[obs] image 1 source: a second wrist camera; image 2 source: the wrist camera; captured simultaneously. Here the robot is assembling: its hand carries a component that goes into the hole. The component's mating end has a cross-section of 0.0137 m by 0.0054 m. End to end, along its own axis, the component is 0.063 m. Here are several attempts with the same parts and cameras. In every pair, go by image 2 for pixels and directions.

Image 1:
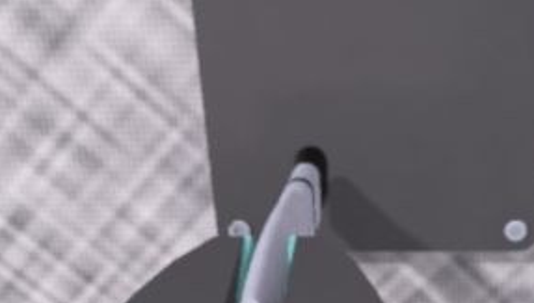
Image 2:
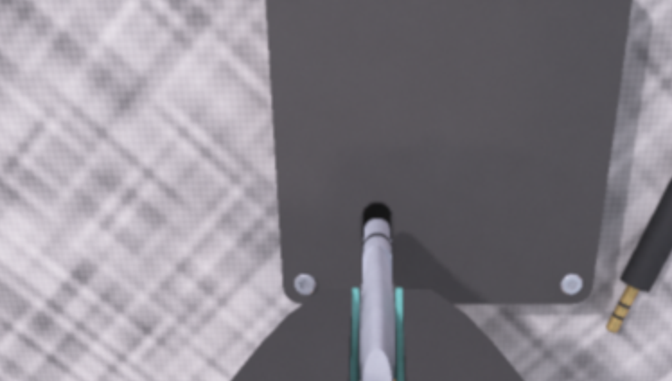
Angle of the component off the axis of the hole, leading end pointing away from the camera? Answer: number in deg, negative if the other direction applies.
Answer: 0

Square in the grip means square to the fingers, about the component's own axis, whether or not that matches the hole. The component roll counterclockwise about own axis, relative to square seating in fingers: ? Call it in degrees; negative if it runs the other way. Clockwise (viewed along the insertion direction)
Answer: 0

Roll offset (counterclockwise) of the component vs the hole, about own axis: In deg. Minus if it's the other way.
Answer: 0

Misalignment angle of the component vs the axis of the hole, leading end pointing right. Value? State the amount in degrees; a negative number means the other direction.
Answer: 0

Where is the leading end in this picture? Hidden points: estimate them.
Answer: [377, 248]

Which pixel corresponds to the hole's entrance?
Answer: [377, 235]

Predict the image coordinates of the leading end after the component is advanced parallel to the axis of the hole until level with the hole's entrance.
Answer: [377, 235]

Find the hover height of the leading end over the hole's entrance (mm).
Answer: 10

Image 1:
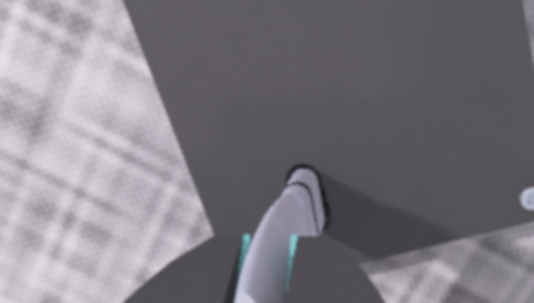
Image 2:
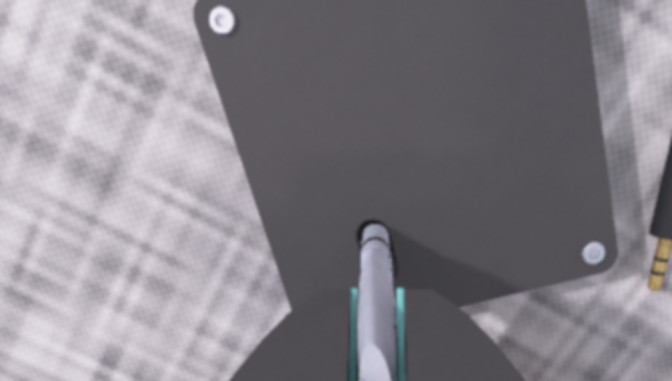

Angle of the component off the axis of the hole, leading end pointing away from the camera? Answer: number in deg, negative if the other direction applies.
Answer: 1

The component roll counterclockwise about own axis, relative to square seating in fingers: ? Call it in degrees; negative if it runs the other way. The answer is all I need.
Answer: 8

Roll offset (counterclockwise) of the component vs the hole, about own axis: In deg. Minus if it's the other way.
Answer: -7

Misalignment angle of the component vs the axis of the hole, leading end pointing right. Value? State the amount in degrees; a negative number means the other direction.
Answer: 0

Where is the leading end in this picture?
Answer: [378, 253]

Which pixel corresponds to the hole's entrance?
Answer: [377, 253]

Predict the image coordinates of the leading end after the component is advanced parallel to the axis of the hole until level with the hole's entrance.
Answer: [378, 251]

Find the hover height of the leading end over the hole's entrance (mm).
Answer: 2

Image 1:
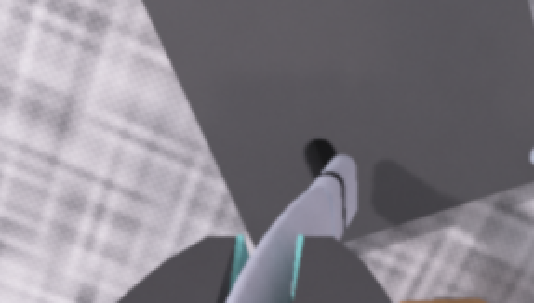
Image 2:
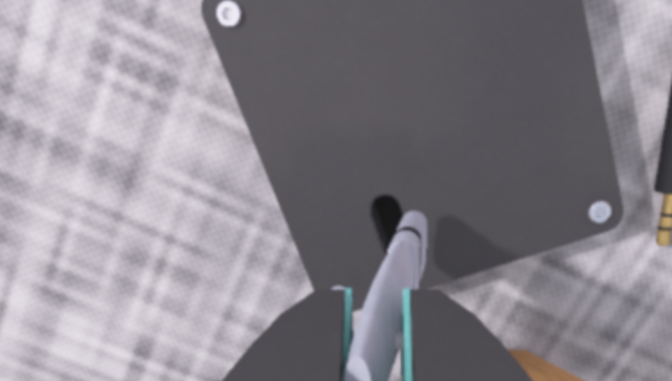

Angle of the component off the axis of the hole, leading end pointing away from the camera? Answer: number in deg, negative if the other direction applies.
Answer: -2

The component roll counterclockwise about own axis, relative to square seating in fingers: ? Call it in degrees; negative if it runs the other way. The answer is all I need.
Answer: 0

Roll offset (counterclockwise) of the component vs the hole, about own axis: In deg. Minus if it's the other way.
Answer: -19

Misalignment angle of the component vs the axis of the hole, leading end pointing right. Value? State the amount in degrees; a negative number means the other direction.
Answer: 10

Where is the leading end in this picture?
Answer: [414, 240]

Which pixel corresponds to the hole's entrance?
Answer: [391, 226]

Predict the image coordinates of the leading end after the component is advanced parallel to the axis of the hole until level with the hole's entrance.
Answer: [411, 226]

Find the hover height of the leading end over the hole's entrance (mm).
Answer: 11

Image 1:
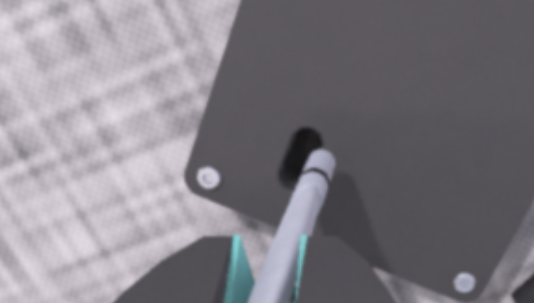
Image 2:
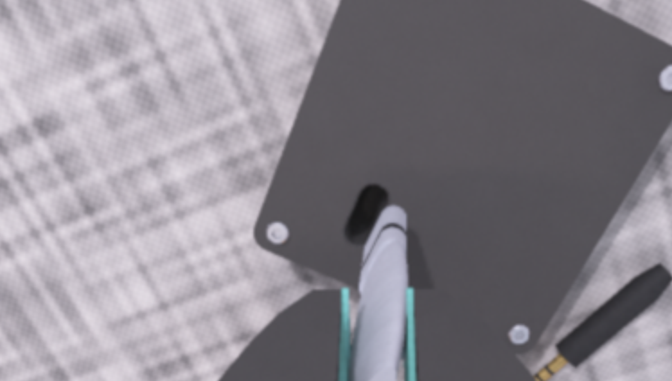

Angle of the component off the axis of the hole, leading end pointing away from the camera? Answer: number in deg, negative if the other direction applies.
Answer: -4

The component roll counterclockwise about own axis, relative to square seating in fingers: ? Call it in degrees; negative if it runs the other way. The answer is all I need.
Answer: -26

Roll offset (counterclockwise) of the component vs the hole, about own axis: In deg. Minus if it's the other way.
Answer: -2

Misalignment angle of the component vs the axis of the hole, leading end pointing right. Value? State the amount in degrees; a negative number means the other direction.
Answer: 2

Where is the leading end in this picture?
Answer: [385, 233]

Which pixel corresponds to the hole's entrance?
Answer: [366, 216]

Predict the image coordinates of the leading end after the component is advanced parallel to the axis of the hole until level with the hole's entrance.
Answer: [385, 219]

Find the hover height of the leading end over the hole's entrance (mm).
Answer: 10

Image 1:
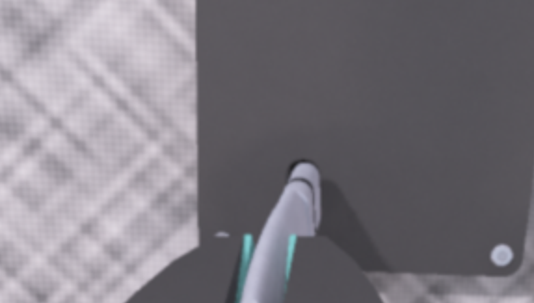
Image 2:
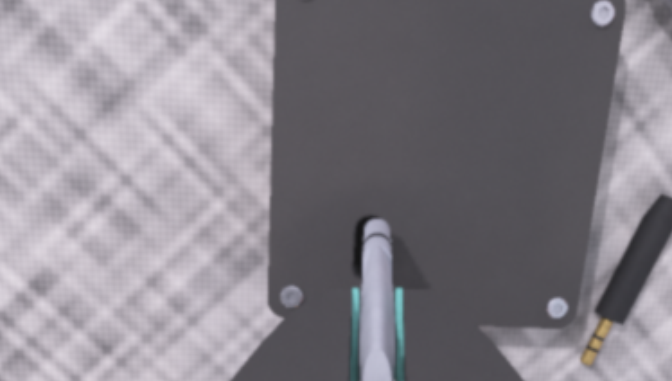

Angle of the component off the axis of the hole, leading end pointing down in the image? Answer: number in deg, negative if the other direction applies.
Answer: -7

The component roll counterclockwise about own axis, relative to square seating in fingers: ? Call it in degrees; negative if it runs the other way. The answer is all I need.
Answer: 0

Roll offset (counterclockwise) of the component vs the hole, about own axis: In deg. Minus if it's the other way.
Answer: 5

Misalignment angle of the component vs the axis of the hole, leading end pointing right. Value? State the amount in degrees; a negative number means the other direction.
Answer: 6

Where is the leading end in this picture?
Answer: [377, 248]

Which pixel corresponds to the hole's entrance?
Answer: [369, 249]

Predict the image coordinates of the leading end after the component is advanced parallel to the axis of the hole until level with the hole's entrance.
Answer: [374, 243]

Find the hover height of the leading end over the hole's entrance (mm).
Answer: 7
